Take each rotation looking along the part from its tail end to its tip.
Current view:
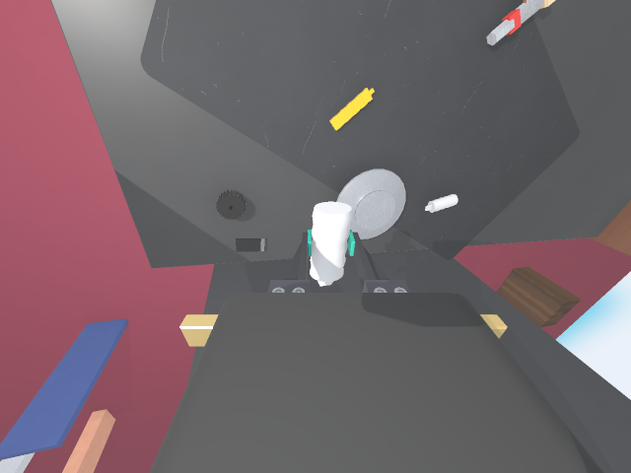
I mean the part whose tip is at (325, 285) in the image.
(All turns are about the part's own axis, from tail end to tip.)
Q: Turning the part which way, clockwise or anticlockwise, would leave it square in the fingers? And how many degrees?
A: 13 deg clockwise
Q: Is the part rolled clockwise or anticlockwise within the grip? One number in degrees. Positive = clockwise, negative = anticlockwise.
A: -13
